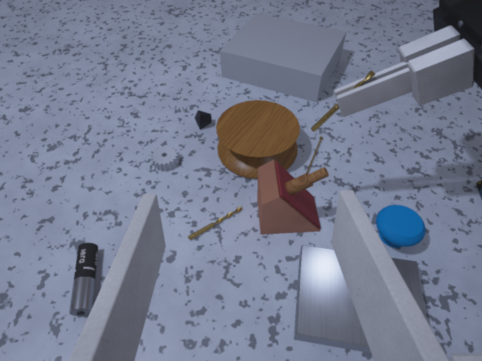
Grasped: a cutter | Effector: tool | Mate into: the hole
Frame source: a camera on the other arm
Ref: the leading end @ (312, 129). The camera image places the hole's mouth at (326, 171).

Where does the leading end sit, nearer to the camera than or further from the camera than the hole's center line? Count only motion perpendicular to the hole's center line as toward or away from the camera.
nearer

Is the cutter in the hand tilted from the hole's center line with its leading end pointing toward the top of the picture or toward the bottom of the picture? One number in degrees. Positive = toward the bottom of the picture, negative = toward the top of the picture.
14

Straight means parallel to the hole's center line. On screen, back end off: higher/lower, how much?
Higher, 14°

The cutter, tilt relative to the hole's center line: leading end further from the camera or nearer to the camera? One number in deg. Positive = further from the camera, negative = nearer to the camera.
14

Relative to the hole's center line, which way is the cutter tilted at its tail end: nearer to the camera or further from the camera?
nearer

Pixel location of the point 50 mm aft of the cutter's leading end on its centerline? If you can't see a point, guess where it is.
(357, 87)

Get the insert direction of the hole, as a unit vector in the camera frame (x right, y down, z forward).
[-0.79, 0.41, 0.45]

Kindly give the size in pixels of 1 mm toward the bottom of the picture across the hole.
1.1

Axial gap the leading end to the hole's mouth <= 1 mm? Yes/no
no

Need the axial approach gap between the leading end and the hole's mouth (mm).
8 mm

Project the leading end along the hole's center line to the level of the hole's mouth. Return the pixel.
(304, 134)

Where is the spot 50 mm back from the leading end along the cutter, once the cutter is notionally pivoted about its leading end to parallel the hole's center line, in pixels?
(368, 99)

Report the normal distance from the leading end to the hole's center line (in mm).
40 mm
